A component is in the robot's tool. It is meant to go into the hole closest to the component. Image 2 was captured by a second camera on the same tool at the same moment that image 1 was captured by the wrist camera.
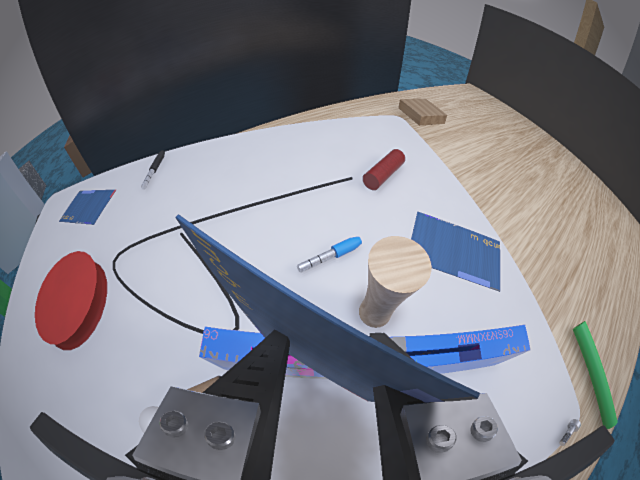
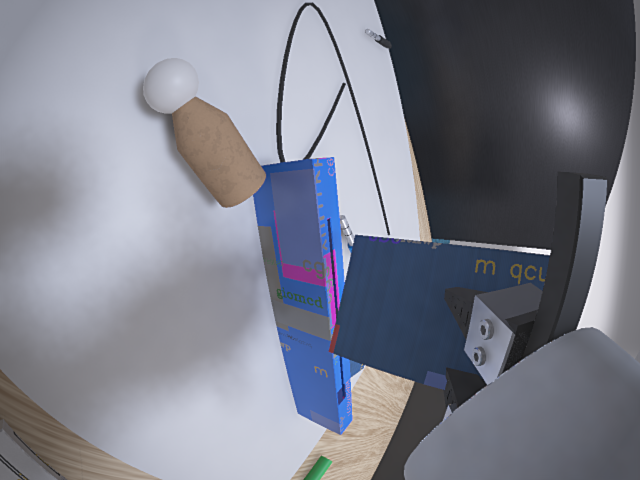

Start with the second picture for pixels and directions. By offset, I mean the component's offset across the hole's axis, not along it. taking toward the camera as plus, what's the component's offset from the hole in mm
+5.9 mm

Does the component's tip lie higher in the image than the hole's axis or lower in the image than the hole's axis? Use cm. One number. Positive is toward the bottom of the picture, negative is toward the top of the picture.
0.74

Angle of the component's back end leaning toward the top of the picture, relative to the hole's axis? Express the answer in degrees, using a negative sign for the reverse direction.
-1

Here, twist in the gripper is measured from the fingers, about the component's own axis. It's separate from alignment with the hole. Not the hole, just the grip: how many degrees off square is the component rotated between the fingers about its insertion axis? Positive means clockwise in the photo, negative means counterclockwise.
31°

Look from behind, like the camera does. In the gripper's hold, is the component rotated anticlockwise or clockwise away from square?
It's rotated clockwise by 31 degrees.

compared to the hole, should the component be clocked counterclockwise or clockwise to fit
counterclockwise

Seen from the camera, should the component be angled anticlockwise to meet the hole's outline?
Yes

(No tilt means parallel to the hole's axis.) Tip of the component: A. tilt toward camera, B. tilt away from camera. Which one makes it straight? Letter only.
A

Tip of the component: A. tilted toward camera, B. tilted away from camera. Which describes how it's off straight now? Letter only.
B

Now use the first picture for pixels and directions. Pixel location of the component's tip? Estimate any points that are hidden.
(314, 369)

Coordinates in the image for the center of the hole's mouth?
(308, 354)

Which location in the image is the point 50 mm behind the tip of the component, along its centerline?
(310, 349)

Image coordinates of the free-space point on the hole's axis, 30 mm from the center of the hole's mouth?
(305, 338)

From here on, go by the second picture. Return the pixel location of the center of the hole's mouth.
(334, 275)

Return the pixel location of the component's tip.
(342, 293)

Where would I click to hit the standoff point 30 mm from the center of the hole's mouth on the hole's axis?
(393, 286)

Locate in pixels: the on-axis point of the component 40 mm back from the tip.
(430, 313)

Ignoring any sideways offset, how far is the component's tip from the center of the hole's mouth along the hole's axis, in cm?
0.97 cm

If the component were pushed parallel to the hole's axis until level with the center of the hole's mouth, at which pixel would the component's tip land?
(324, 289)

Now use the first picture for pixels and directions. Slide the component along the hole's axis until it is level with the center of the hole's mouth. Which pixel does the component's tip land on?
(314, 372)
